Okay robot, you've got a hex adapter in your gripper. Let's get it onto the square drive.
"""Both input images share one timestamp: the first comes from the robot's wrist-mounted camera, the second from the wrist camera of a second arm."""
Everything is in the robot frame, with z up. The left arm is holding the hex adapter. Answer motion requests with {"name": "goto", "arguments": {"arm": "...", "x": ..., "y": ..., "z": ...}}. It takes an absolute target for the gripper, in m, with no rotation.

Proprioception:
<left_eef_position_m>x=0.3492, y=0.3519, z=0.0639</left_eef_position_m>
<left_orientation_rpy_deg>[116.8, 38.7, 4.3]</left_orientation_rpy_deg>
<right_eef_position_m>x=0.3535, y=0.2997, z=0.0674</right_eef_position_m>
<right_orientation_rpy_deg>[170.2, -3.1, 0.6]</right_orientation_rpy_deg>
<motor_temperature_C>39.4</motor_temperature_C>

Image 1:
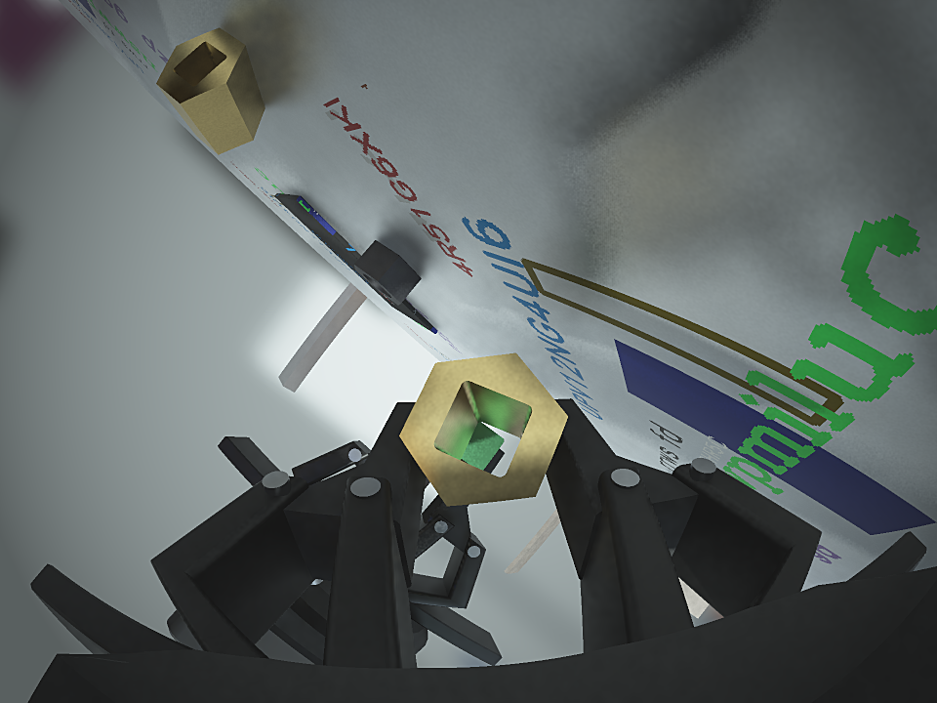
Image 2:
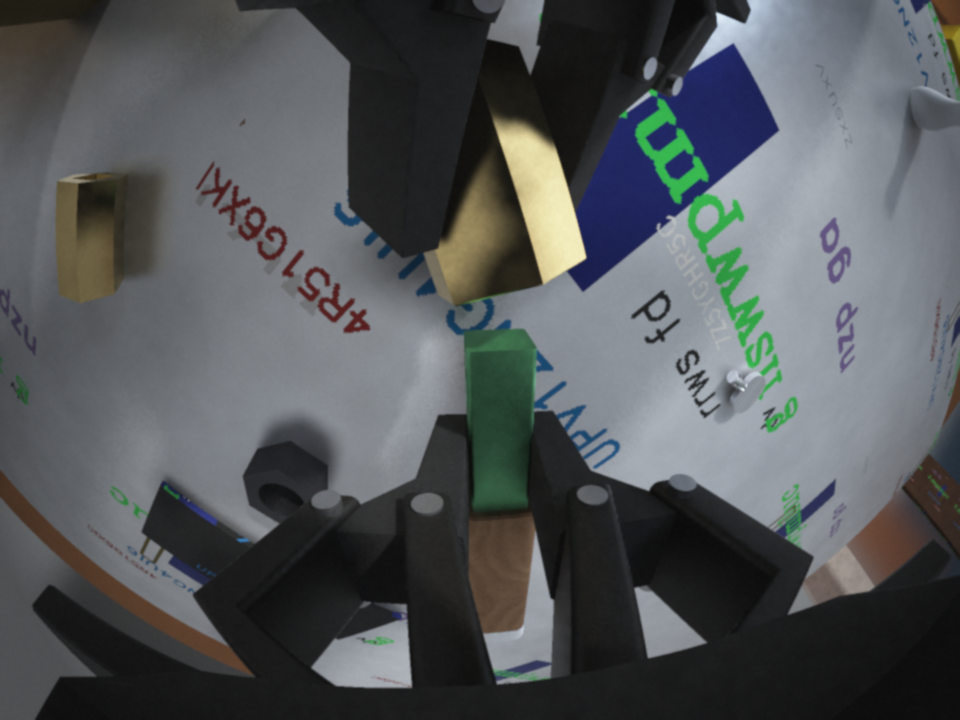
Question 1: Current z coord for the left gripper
0.0639

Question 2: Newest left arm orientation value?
[116.8, 38.7, 4.3]
